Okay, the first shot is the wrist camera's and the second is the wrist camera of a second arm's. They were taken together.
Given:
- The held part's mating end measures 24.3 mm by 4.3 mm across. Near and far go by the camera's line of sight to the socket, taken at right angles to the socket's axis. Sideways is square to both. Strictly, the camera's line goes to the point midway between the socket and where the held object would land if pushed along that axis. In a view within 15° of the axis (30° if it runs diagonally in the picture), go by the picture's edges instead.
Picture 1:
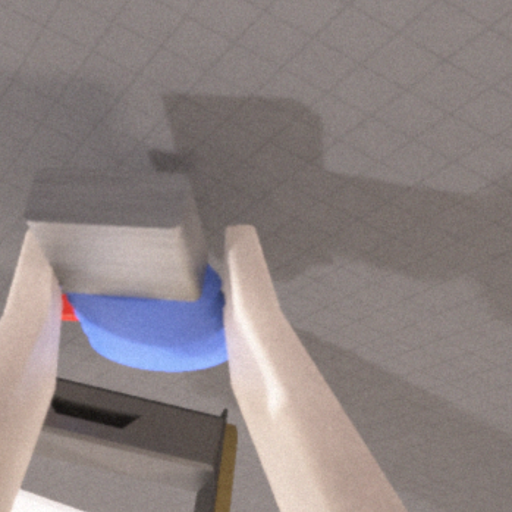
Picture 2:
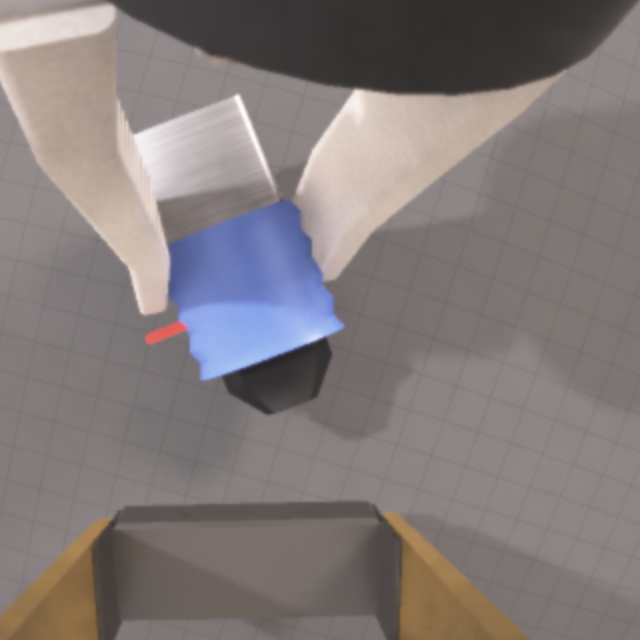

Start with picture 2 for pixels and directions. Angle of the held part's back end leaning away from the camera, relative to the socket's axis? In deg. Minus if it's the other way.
0.1

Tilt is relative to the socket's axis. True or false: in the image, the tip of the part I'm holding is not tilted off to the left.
True

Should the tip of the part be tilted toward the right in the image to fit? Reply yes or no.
no

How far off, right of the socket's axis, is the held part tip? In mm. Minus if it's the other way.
15

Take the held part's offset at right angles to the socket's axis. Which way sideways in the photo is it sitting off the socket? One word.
right

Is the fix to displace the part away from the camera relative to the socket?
No

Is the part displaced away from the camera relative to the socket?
Yes

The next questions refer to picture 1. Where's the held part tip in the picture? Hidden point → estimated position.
(170, 365)

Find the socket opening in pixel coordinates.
(91, 412)

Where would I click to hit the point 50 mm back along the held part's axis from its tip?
(125, 248)

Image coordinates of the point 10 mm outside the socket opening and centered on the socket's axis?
(95, 398)

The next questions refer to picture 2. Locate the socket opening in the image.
(226, 512)

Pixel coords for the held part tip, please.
(292, 406)

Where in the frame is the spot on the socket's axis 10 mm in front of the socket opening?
(225, 467)

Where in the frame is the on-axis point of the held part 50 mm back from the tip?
(209, 190)

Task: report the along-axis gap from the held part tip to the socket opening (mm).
21 mm

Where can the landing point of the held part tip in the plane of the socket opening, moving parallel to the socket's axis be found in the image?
(293, 500)

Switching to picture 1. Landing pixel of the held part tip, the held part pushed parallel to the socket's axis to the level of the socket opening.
(156, 396)

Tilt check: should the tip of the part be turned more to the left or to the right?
left

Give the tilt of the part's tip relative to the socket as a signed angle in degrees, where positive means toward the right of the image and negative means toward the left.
+19.5°
